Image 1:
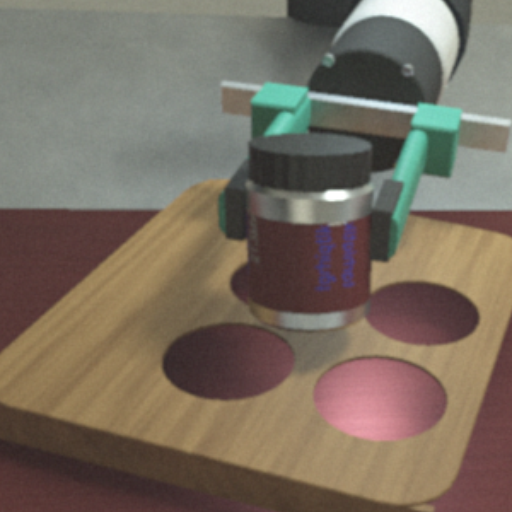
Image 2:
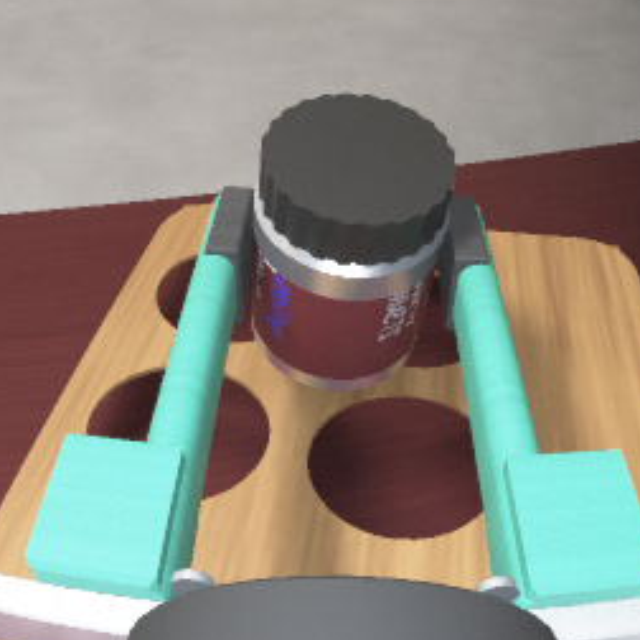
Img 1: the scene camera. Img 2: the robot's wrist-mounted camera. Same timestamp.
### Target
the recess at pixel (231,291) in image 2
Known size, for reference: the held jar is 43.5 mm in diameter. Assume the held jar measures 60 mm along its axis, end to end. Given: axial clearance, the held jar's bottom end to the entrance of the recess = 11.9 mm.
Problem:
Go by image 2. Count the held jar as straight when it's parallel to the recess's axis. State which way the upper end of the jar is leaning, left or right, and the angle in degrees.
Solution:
Right, 3 degrees
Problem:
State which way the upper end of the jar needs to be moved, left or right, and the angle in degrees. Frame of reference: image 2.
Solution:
Left, 3 degrees
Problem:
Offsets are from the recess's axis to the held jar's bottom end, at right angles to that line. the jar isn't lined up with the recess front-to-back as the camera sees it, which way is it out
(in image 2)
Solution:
forward, toward the camera
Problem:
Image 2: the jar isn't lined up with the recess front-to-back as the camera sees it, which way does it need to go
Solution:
back, away from the camera
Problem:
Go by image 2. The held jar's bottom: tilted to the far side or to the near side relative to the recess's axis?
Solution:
Far side
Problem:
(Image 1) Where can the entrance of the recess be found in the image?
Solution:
(380, 395)
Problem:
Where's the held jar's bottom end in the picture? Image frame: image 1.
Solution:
(309, 312)
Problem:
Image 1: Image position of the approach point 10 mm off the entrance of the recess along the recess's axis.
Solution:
(382, 372)
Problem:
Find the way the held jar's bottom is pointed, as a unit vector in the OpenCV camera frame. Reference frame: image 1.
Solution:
[-0.04, 0.92, 0.38]
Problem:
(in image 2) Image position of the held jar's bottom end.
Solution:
(333, 324)
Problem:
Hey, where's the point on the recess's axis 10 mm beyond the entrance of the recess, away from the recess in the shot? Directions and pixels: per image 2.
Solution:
(230, 265)
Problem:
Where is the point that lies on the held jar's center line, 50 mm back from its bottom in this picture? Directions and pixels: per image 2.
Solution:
(354, 188)
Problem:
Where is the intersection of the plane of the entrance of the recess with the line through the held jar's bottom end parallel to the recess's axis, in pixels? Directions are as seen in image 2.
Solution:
(333, 356)
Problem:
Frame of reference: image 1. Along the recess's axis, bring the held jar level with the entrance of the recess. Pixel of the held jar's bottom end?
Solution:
(309, 339)
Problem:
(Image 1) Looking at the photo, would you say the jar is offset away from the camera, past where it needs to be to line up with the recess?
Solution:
Yes
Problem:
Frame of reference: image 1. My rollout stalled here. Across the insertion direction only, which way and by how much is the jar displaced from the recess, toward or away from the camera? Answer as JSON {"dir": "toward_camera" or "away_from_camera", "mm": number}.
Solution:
{"dir": "away_from_camera", "mm": 31.0}
